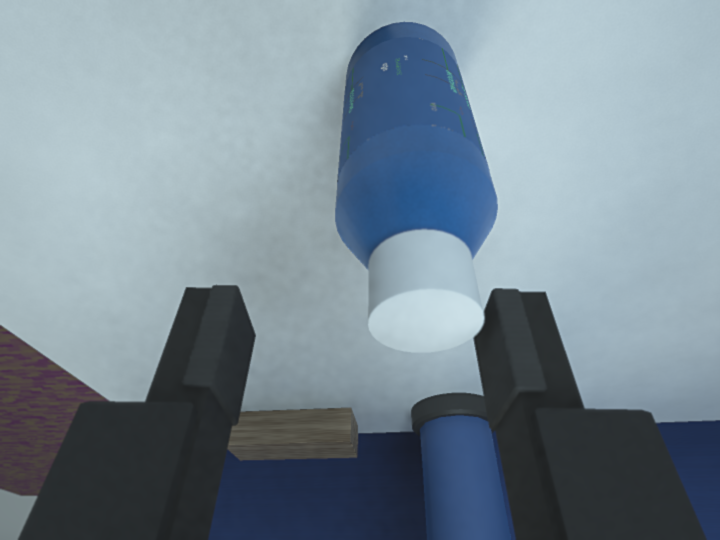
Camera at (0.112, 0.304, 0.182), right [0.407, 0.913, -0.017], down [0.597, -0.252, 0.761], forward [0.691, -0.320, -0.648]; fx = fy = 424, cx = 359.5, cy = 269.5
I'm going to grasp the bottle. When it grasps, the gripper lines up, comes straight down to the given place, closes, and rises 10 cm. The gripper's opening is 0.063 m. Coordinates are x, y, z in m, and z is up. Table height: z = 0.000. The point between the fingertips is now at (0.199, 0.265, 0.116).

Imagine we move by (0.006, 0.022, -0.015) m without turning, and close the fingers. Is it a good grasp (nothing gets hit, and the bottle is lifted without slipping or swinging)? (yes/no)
yes

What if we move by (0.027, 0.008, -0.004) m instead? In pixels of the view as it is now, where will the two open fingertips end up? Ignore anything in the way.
(321, 341) and (521, 344)

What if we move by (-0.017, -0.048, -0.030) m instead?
(113, 239) and (306, 241)

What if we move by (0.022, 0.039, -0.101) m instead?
(397, 126) and (543, 127)

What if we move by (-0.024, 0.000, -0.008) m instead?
(197, 234) and (455, 237)

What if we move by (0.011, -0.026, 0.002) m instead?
(198, 353) and (404, 356)

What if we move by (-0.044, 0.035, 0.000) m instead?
(267, 130) and (634, 133)

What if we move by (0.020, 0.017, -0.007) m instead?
(339, 313) and (549, 316)
